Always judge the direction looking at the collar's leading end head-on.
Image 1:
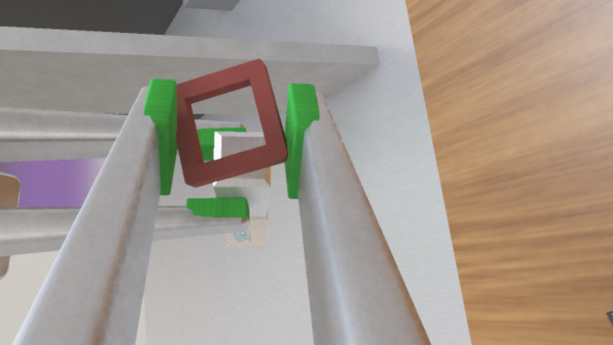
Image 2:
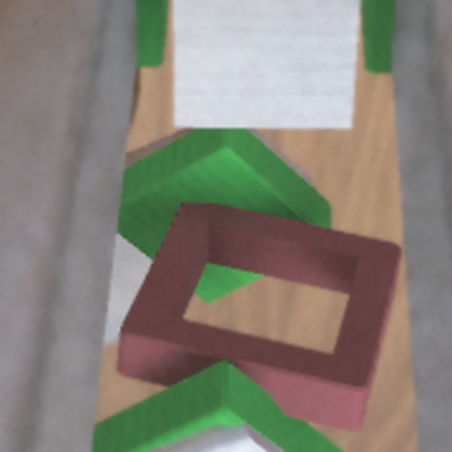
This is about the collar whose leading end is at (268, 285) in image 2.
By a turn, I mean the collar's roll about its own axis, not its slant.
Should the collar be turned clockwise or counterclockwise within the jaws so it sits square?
Counterclockwise

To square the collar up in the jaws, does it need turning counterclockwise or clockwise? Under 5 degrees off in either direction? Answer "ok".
Counterclockwise
